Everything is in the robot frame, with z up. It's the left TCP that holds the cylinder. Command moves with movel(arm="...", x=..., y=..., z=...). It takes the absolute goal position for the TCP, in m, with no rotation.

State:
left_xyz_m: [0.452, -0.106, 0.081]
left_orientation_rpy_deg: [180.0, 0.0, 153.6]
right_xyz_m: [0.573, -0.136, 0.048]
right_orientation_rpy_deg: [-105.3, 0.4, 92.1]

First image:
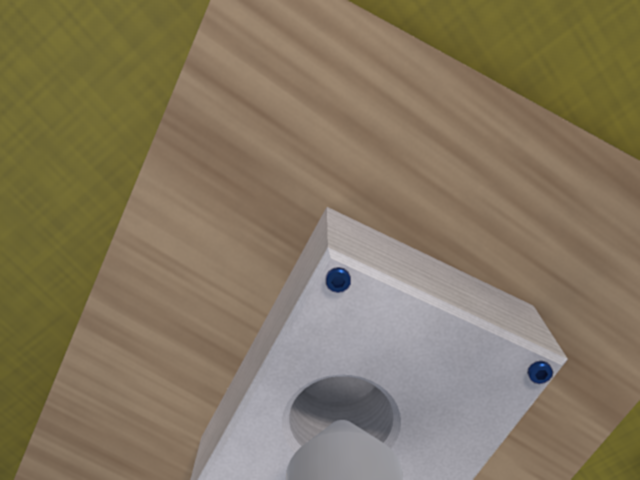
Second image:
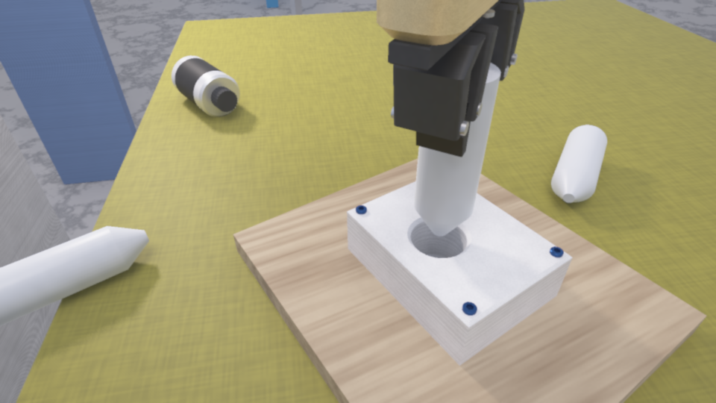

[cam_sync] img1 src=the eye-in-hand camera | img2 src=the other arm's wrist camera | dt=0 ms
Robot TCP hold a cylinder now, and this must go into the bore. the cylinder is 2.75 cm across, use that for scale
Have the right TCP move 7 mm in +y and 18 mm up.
movel(arm="right", x=0.573, y=-0.129, z=0.066)
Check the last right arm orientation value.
[-105.3, 0.4, 92.1]
